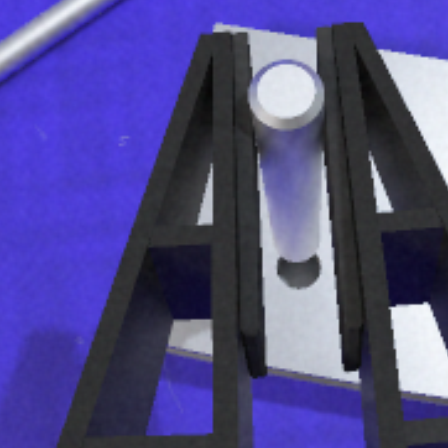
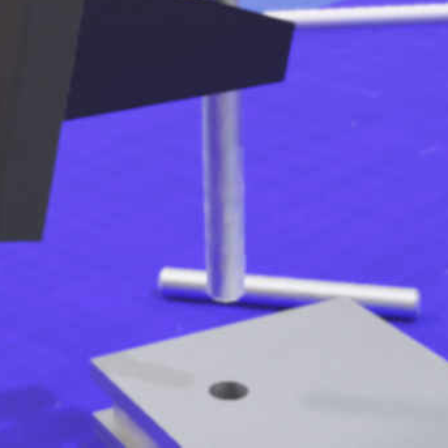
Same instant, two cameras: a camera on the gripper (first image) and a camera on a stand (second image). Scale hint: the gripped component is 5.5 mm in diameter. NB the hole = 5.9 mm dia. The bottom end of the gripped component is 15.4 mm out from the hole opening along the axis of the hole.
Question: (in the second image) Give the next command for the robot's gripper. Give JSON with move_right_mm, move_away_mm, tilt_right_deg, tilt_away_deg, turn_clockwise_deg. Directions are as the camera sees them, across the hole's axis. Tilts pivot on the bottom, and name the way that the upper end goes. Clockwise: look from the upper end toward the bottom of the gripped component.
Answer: {"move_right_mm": 0.0, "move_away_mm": 0.0, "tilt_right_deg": 0, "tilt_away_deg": 0, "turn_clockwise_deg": 0}
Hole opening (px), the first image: (298, 267)
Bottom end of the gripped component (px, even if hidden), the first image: (296, 240)
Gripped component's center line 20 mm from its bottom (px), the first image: (293, 193)
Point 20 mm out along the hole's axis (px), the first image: (296, 231)
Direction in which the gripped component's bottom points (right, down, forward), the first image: [0.07, 0.41, 0.91]
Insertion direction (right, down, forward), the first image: [0.07, 0.41, 0.91]
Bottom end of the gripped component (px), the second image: (226, 295)
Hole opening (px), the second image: (228, 390)
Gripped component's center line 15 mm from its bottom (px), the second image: (223, 198)
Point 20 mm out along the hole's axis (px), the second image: (225, 266)
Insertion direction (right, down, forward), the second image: [0.08, 0.95, 0.30]
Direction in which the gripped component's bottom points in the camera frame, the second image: [0.08, 0.95, 0.30]
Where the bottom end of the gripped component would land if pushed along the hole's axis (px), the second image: (228, 390)
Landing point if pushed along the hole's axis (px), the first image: (298, 267)
